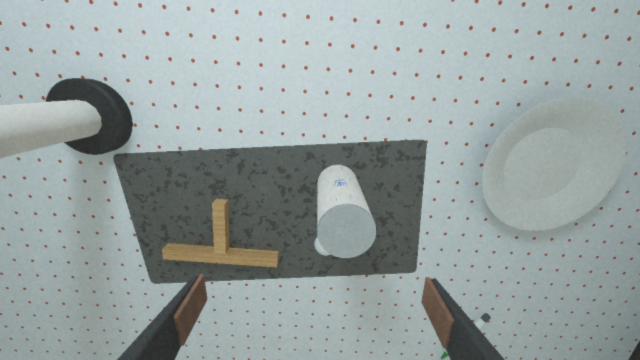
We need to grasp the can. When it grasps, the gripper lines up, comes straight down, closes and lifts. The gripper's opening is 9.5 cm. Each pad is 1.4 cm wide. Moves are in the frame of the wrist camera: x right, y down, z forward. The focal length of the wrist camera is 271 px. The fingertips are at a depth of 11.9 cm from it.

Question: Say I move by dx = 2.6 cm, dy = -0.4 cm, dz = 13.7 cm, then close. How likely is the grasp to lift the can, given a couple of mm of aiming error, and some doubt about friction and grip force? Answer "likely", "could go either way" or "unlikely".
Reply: likely

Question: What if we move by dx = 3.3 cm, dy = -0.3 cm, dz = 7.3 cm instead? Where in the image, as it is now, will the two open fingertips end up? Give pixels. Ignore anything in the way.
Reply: (297, 242) and (431, 243)

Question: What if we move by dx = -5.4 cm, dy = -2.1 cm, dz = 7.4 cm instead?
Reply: (173, 215) and (308, 217)

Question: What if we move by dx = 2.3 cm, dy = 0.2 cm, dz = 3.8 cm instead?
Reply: (274, 263) and (438, 266)

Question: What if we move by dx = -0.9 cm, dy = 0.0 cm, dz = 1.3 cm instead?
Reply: (200, 276) and (395, 278)

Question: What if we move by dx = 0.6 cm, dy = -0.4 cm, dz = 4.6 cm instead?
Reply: (248, 249) and (405, 251)
